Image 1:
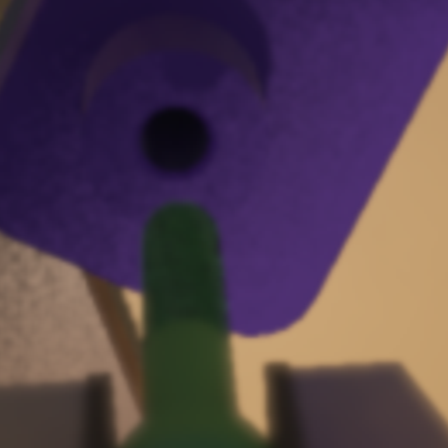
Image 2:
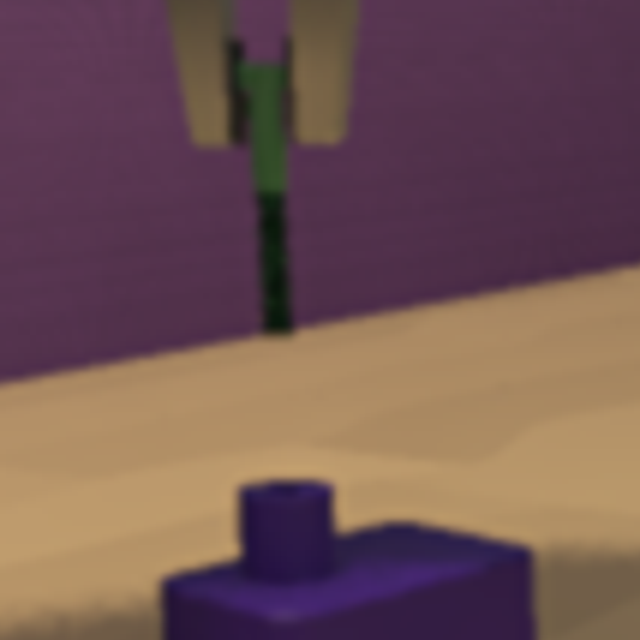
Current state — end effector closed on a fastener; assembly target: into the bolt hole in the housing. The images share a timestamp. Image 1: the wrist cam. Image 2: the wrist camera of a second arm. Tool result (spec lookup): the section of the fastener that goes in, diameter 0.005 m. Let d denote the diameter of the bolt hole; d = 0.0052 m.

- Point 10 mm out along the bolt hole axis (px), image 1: (177, 181)
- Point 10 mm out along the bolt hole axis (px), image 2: (281, 419)
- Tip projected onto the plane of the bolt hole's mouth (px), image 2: (284, 488)
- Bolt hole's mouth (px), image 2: (285, 488)
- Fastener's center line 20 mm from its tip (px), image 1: (187, 357)
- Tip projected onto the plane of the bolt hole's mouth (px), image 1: (174, 141)
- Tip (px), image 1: (180, 235)
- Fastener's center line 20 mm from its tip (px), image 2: (270, 195)

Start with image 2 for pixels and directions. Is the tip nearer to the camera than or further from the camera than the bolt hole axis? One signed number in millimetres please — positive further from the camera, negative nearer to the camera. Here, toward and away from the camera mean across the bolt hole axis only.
0
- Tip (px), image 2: (277, 336)
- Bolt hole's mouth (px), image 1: (174, 141)
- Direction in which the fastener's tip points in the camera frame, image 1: [-0.04, -0.41, 0.91]

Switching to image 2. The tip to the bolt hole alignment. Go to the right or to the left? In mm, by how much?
0 mm

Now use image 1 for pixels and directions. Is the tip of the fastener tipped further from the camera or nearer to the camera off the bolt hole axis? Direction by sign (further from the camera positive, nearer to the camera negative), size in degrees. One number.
0
